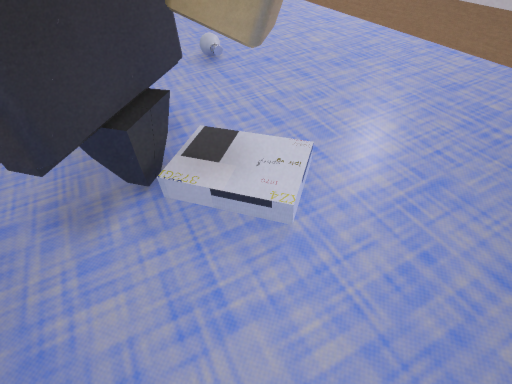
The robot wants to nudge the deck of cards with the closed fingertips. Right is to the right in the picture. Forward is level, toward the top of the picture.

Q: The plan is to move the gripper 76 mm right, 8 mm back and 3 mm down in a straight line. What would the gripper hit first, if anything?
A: The deck of cards
